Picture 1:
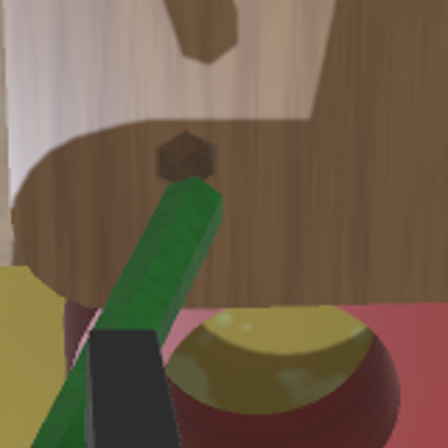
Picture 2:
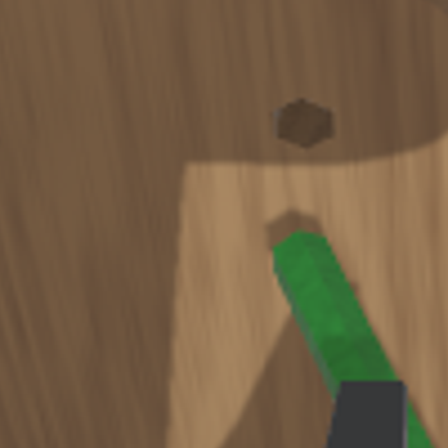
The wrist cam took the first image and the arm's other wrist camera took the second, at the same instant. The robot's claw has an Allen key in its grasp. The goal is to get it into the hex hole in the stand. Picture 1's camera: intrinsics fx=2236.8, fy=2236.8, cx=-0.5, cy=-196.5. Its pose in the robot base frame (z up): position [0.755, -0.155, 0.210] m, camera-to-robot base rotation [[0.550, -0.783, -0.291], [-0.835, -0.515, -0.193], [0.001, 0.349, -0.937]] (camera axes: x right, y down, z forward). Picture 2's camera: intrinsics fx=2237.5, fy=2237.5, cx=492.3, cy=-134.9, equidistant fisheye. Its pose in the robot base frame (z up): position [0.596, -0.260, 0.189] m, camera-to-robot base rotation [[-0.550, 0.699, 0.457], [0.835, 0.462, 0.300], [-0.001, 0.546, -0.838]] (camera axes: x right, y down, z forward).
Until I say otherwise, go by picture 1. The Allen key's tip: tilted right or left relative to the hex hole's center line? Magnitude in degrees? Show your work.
Tip at (196, 200)
20 mm back along its center line: (109, 375)
If it were straight, that would be at (223, 366)
The difference has a component of 114.5 px left
At about 15.99 px/mm, that's 114.5 / 15.99 = 7.2 mm
Its rear end leans asin(7.2 / 20) = 21° that way, so its tip points right
Answer: right, 21°
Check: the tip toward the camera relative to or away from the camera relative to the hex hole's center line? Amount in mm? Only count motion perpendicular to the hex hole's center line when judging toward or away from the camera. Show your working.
Picture 1: tip at (196, 200), hex hole at (186, 162)
Picture 2: tip at (298, 252), hex hole at (303, 126)
Let g be the gap along the axis, d the offset away from picture 1's camera, and s the offset to the right in picture 1
s ≈ 0.3 mm
In picture 1 it looks 2.7 mm out along the axis: 0.5 g + 0.87 d = 2.7
In picture 2 it looks 9.0 mm out along the axis: 0.64 g - 0.73 d + 0.23 s = 9.0
Solving: g = 10.6 mm, d = -3.0 mm
Answer: toward, 3.0 mm
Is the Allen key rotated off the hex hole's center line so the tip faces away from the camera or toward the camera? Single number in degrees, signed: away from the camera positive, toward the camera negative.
-1
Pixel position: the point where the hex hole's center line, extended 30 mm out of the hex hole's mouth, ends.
(223, 401)
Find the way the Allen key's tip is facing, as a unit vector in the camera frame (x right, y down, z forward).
[0.35, -0.40, 0.85]
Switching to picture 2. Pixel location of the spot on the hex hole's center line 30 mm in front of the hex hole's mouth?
(272, 424)
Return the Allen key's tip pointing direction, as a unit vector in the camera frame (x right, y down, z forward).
[-0.35, -0.45, 0.82]
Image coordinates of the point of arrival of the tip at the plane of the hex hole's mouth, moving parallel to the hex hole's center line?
(308, 156)
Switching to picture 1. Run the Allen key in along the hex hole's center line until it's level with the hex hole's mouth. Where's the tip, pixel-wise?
(184, 128)
